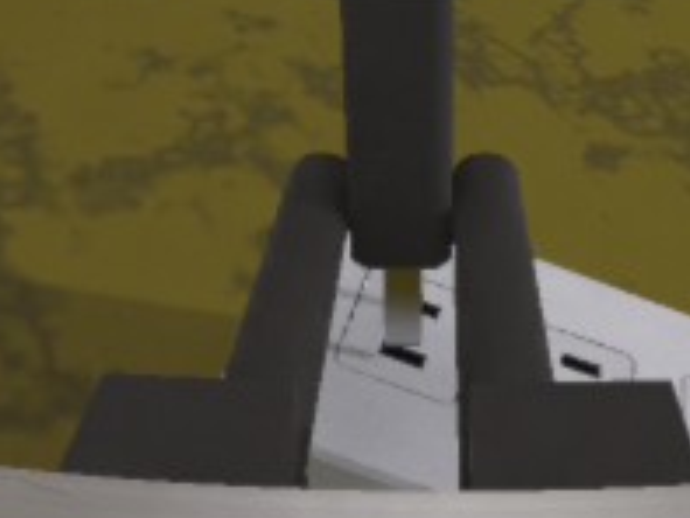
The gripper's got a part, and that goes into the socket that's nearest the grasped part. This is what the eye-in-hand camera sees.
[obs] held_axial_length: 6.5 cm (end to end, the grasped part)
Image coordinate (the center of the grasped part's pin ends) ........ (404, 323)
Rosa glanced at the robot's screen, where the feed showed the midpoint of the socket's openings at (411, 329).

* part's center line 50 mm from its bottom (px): (400, 51)
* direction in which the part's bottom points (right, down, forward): [0.00, 0.90, 0.43]
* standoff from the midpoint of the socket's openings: 2 mm
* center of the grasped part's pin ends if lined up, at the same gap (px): (414, 320)
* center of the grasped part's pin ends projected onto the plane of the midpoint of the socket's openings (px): (400, 332)

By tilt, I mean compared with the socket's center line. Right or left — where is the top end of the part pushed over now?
It is pushed over to the left.

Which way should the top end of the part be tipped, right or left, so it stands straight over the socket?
It should be tipped right.

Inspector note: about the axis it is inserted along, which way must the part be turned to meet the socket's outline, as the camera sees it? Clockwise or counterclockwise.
clockwise

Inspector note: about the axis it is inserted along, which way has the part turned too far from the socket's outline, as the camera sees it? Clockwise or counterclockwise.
counterclockwise

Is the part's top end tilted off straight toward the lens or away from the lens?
Away from the lens, 9 degrees.

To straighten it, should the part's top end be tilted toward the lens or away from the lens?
Toward the lens, 9 degrees.

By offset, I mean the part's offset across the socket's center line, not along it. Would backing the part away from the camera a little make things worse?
No

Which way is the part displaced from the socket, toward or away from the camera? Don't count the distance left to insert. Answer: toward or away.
toward
